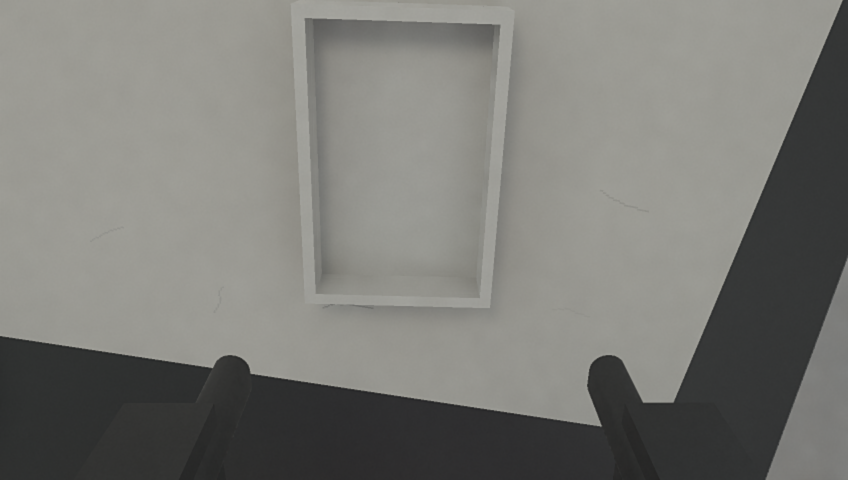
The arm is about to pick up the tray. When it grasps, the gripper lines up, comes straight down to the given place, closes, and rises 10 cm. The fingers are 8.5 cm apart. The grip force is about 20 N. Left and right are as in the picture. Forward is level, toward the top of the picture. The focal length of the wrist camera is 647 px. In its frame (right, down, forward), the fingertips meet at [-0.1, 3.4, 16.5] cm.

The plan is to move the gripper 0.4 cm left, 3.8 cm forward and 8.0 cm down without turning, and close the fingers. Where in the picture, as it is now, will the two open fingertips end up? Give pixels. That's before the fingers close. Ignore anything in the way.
[285, 145] and [532, 145]

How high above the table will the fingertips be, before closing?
0.8 cm

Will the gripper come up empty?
No.
